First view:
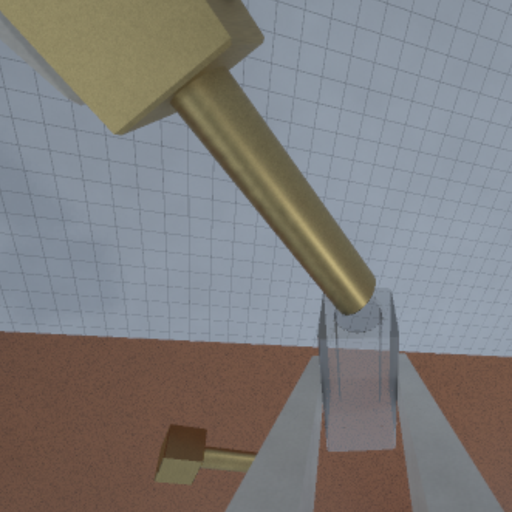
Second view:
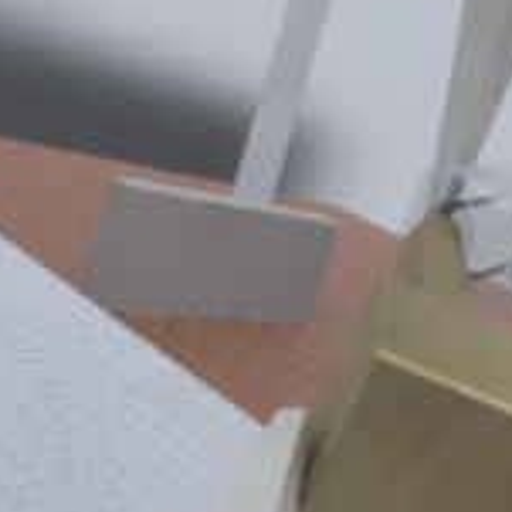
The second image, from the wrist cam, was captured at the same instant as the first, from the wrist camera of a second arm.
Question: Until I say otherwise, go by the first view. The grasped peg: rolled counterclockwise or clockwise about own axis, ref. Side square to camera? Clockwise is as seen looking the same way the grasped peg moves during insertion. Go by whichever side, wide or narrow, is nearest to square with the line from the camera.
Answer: clockwise
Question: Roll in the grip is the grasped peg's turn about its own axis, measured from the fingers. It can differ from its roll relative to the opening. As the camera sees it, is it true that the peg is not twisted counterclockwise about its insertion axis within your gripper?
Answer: Yes
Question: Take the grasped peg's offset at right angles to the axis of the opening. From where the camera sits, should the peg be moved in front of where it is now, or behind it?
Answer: in front
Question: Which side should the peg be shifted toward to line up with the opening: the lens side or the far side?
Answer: the lens side
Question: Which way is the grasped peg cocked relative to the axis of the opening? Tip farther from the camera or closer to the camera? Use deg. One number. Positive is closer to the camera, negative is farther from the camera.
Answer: -3
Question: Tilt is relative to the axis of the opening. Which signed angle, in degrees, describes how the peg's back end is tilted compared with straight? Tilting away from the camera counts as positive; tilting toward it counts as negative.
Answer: -3°
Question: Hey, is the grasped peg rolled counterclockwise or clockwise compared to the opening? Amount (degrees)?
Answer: clockwise, 3°
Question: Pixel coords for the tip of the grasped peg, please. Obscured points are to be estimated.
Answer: [357, 293]
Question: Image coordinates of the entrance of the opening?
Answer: [357, 310]
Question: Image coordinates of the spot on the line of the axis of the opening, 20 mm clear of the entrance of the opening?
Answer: [356, 258]
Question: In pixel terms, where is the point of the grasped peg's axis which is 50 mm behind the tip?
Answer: [263, 169]
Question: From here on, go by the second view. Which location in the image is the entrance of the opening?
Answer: [440, 248]
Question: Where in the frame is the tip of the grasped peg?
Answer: [426, 259]
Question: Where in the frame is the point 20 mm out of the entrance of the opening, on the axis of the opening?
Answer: [401, 257]
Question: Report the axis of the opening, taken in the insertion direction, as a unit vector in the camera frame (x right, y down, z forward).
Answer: [0.45, -0.20, 0.87]
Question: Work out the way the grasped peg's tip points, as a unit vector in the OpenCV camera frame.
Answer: [-0.06, -0.42, 0.90]
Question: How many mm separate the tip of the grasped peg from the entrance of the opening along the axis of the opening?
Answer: 5.6 mm
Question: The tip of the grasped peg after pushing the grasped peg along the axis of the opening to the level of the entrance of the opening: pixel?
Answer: [437, 257]
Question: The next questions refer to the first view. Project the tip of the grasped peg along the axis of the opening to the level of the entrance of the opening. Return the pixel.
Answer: [357, 307]
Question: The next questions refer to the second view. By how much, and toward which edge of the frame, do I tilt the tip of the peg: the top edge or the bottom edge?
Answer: 19° toward the bottom edge
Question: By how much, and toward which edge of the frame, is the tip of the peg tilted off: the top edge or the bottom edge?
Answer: 19° toward the top edge
